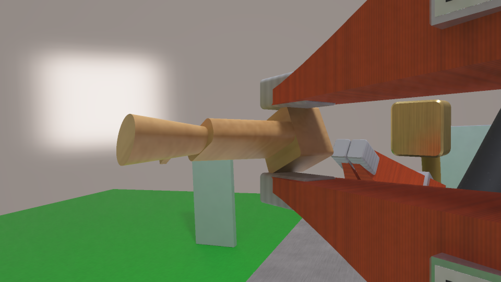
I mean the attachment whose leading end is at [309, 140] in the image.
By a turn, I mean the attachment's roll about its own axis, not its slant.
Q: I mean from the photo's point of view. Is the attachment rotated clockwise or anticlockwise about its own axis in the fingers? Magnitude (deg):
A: Anticlockwise, 25°

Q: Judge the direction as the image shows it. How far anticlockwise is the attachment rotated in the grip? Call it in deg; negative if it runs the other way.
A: +25

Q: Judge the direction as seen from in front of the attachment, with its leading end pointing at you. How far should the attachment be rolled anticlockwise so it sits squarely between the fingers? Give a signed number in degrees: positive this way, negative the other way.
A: +25

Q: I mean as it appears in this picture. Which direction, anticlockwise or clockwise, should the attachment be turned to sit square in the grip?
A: Clockwise
